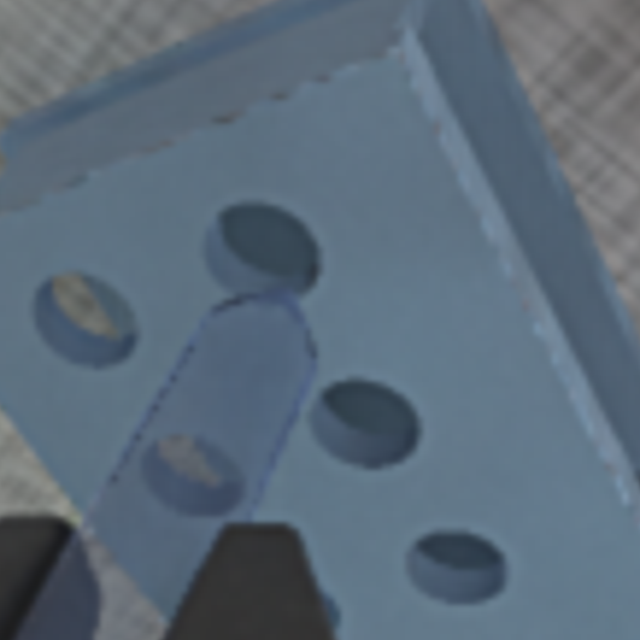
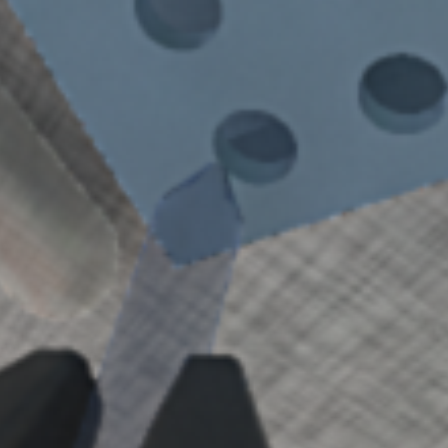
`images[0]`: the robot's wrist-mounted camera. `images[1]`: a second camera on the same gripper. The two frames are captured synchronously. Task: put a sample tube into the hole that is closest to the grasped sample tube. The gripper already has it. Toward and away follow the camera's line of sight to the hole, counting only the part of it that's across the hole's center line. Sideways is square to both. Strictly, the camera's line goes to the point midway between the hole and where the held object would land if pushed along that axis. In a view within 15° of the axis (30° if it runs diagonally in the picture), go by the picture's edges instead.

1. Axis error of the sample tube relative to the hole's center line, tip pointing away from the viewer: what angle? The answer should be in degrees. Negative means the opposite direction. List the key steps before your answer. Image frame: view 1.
Tip at (283, 300)
30 mm back along its center line: (184, 492)
If it were straight, that would be at (197, 526)
The difference has a component of 25.1 px toward the viewer
At about 9.41 px/mm, that's 25.1 / 9.41 = 2.7 mm
Its back end leans asin(2.7 / 30) = 5° that way, so its tip points away from the viewer
=> 5
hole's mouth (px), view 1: (261, 255)
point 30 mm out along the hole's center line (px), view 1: (173, 460)
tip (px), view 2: (215, 170)
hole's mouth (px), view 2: (254, 148)
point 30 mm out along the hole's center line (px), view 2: (200, 289)
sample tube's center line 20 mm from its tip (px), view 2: (180, 280)
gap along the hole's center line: 6.7 mm
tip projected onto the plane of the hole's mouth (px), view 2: (227, 144)
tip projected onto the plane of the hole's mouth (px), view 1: (299, 261)
